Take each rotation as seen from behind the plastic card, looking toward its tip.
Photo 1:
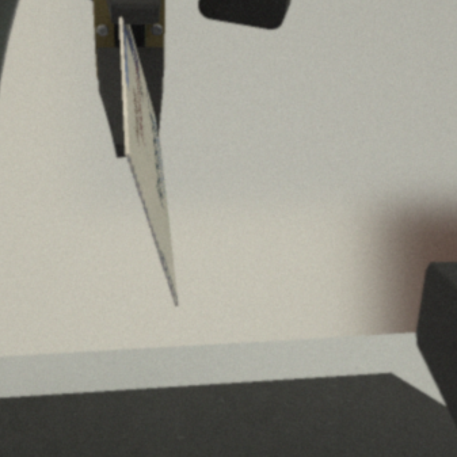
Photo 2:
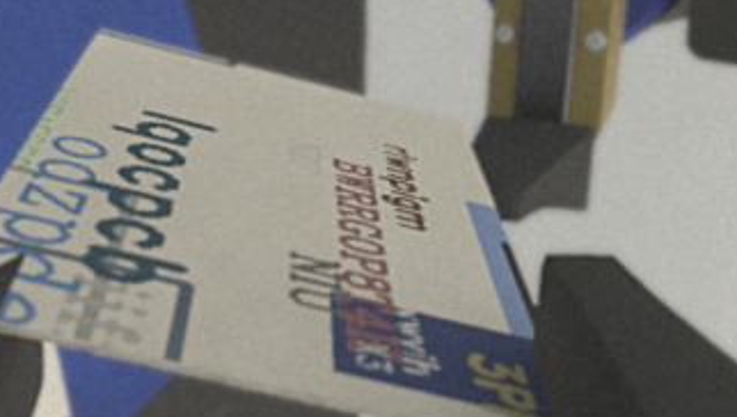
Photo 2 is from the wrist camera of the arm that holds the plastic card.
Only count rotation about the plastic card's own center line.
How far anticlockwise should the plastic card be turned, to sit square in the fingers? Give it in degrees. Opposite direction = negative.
+14
